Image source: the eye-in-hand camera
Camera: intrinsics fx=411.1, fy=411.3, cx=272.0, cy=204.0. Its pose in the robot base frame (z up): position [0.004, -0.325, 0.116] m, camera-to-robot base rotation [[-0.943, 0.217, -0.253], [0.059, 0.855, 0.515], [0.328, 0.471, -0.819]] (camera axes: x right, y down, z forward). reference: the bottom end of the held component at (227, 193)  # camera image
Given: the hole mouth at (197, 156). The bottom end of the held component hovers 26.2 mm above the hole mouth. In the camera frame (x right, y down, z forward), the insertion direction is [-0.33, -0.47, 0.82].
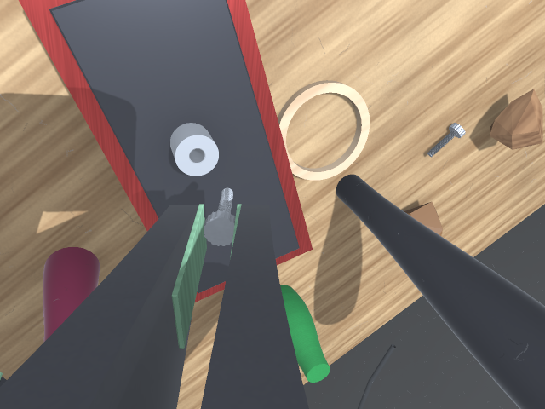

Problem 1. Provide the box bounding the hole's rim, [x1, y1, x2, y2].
[189, 148, 204, 163]

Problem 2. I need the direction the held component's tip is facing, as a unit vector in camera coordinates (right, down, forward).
[-0.01, -0.48, 0.88]

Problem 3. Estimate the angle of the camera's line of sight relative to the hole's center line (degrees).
24 degrees

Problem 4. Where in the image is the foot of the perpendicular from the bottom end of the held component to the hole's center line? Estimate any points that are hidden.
(216, 196)

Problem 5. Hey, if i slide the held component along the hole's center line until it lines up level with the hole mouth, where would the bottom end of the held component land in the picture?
(206, 153)

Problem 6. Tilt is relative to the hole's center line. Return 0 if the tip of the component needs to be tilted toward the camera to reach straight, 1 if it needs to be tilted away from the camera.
0

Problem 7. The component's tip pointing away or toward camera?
away

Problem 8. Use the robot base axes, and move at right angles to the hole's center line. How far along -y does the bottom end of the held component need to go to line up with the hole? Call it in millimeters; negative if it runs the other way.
-0.2

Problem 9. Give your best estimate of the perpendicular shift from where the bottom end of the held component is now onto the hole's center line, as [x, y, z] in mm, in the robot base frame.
[2.9, 0.2, 0.0]

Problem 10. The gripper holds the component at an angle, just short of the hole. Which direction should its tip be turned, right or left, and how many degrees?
Left, 17 degrees

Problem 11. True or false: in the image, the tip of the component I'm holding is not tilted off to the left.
True

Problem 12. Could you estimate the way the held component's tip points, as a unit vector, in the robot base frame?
[-0.31, 0.04, -0.95]

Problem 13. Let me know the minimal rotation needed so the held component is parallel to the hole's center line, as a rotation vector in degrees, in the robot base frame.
[-3, -18, 0]
